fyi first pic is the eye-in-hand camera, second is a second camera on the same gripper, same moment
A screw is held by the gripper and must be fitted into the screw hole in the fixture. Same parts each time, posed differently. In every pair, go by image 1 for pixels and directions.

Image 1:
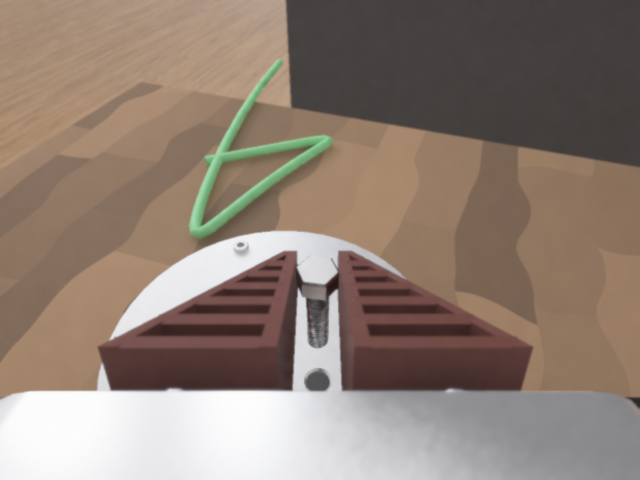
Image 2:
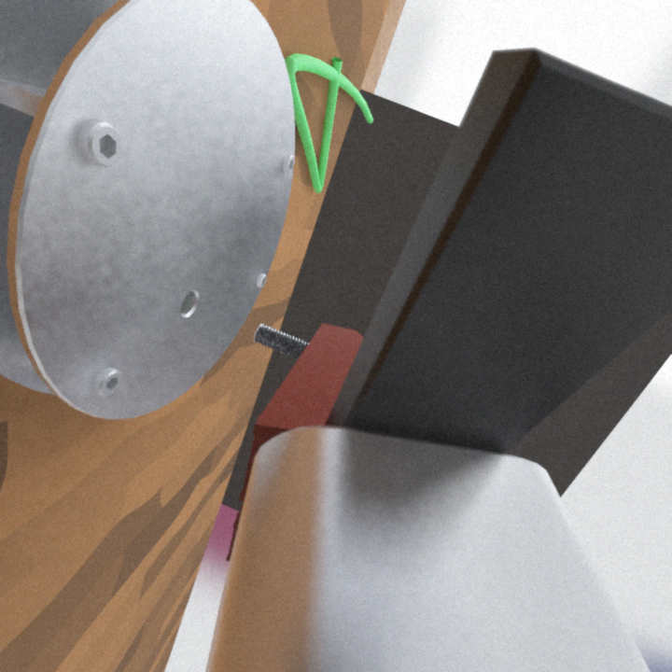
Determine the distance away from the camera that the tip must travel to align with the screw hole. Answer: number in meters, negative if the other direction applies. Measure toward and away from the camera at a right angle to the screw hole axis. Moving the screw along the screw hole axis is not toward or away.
0.0000

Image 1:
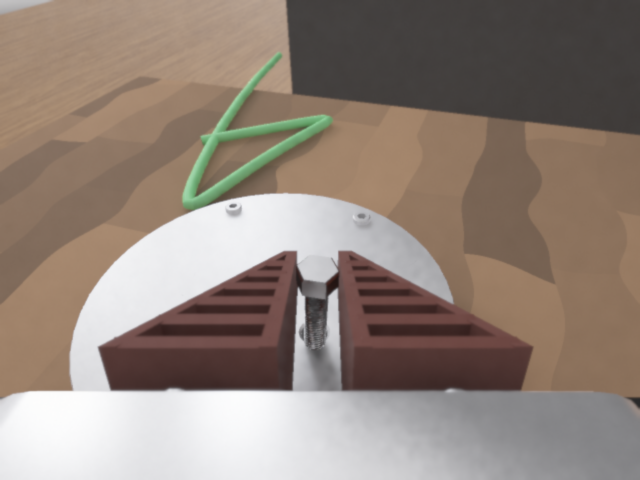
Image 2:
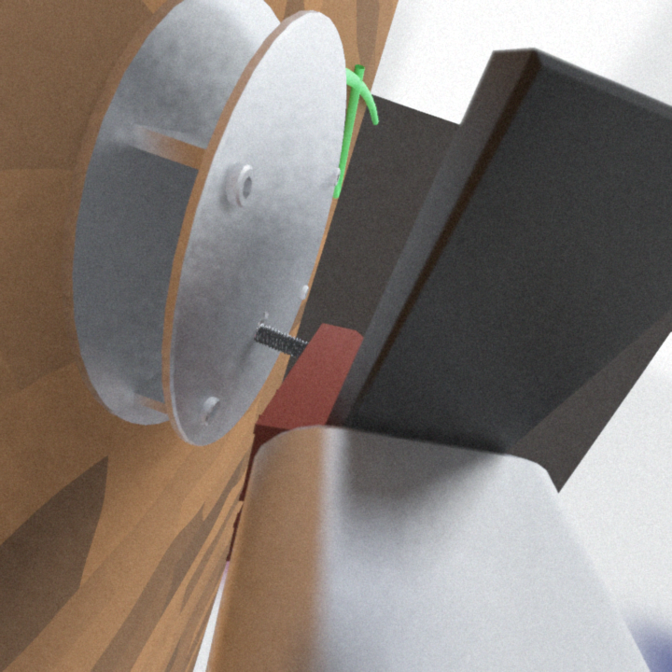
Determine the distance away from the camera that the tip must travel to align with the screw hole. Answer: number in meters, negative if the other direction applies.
0.0036

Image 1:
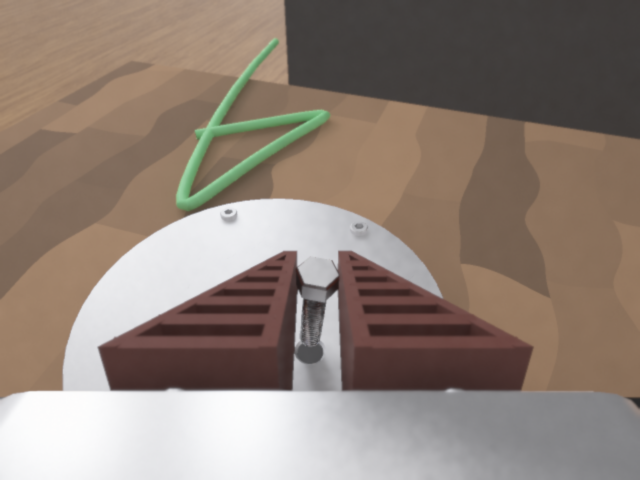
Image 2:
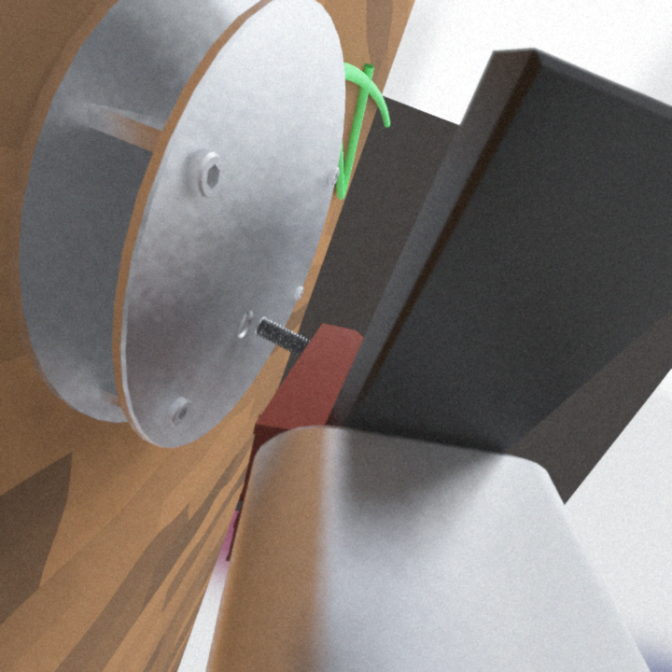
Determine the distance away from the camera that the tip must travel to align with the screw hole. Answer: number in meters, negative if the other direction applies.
-0.0019

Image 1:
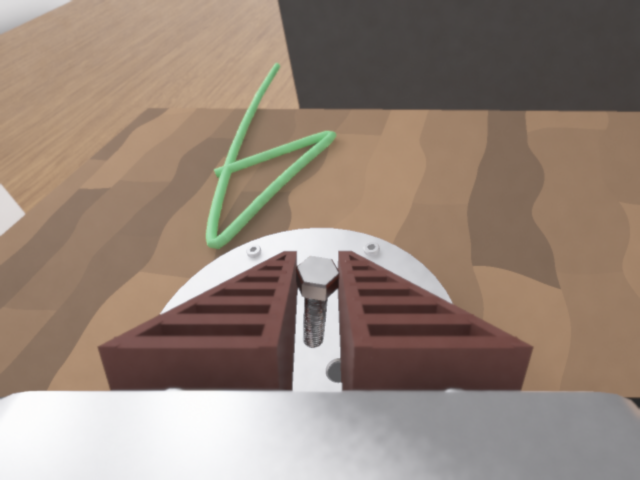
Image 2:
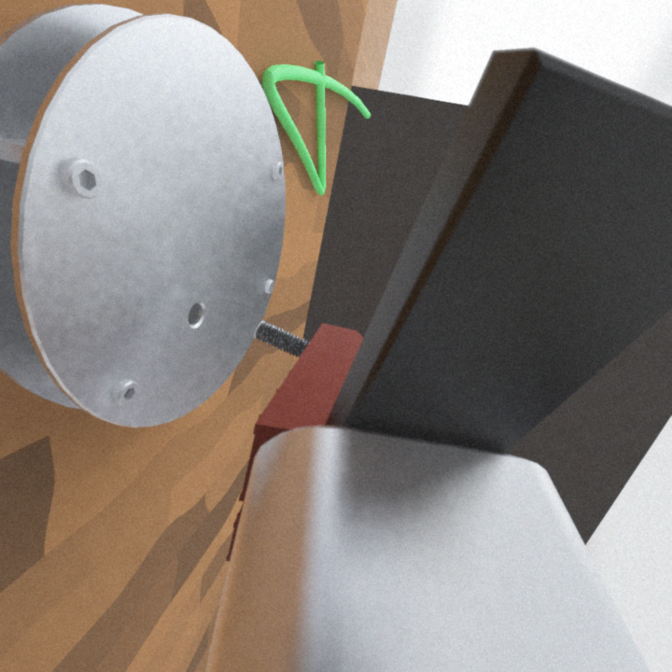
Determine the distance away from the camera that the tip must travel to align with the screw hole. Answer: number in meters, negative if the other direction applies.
0.0023

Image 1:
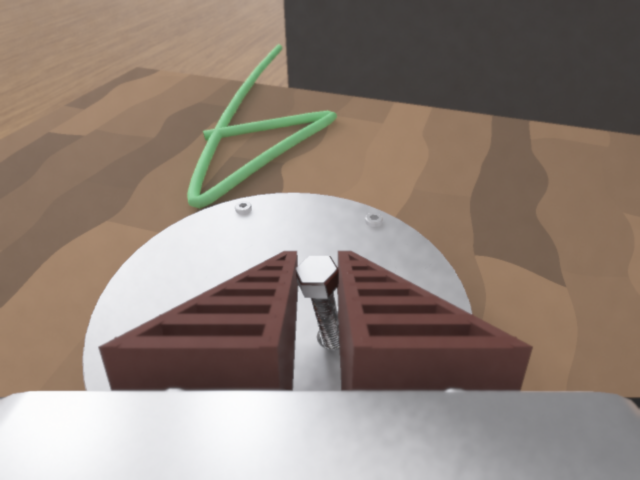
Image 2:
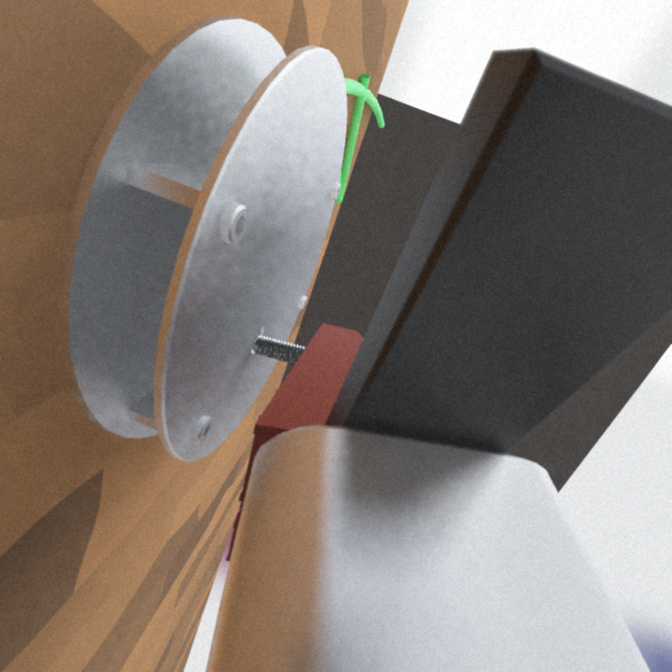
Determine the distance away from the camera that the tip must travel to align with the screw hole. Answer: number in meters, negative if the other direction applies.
0.0017
